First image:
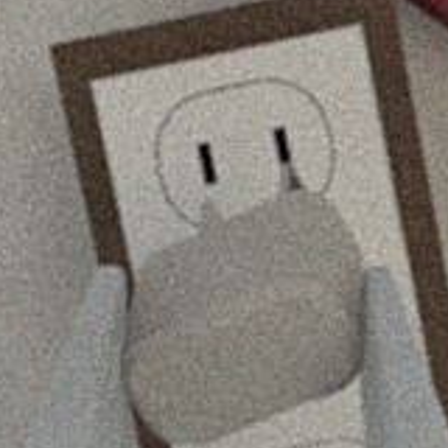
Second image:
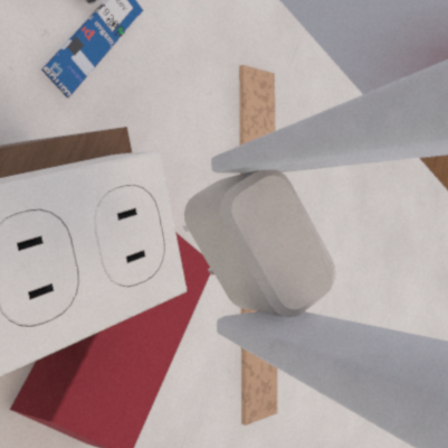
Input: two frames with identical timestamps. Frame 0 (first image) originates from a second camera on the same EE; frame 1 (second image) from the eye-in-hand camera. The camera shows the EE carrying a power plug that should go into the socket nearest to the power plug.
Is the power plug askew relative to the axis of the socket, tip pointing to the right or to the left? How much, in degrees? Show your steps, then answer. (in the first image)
Tip at [256, 198]
30 mm back along its center line: [245, 311]
If it were straight, that would be at [256, 217]
The difference has a component of 11.2 px to the left
At about 8.0 px/mm, that's 11.2 / 8.0 = 1.4 mm
Its rear end leans asin(1.4 / 30) = 3° that way, so its tip points to the right
=> right, 3 degrees
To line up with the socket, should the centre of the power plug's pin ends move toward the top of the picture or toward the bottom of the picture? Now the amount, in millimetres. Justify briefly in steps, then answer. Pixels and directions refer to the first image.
Tip at [256, 198], socket at [245, 155]
Gap along the axis ≈ 34.8 mm
Pushed straight in, it lands at [255, 182]
Its miss has a component of 26.4 px toward the bottom of the picture
Scale that way ≈ 6.07 px/mm
Offset = 26.4 / 6.07 = 4.3 mm
=> up, 4.3 mm
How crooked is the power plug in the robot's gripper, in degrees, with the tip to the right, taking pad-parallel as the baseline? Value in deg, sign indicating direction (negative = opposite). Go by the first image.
2
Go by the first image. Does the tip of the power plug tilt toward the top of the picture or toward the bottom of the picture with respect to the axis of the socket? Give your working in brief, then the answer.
Tip at [256, 198]
30 mm back along its center line: [245, 311]
If it were straight, that would be at [256, 217]
The difference has a component of 97.0 px toward the bottom of the picture
At about 7.94 px/mm, that's 97.0 / 7.94 = 12.2 mm
Its rear end leans asin(12.2 / 30) = 24° that way, so its tip points toward the top of the picture
=> up
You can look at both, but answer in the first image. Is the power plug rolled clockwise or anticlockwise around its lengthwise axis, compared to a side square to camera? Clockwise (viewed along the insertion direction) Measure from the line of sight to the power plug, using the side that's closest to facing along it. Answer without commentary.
anticlockwise
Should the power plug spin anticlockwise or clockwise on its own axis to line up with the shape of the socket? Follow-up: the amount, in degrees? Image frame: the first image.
clockwise, 16 degrees
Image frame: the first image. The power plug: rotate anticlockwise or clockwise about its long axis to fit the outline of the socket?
clockwise
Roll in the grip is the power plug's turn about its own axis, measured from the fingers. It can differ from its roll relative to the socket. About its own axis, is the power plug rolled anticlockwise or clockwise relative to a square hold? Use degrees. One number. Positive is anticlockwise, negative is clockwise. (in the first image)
29
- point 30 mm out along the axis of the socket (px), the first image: [244, 166]
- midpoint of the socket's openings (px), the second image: [131, 235]
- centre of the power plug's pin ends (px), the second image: [206, 244]
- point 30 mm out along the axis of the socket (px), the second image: [205, 235]
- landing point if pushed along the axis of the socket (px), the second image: [119, 242]
